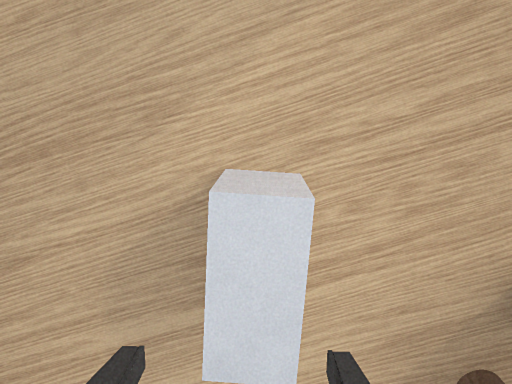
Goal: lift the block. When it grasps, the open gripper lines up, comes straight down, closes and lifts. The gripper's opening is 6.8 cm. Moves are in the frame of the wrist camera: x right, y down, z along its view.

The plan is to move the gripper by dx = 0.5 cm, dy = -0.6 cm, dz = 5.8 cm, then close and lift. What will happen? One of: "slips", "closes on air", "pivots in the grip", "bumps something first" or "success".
closes on air
